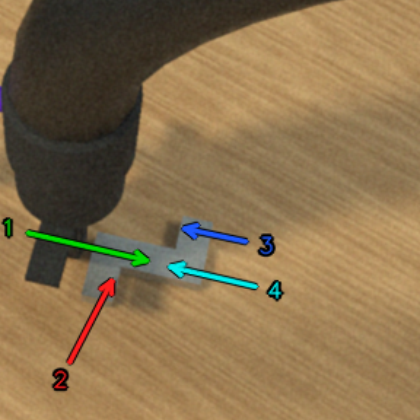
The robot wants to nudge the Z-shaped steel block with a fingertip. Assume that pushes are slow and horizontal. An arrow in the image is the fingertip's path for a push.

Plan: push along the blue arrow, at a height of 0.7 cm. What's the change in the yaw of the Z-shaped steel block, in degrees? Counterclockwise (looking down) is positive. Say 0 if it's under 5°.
17
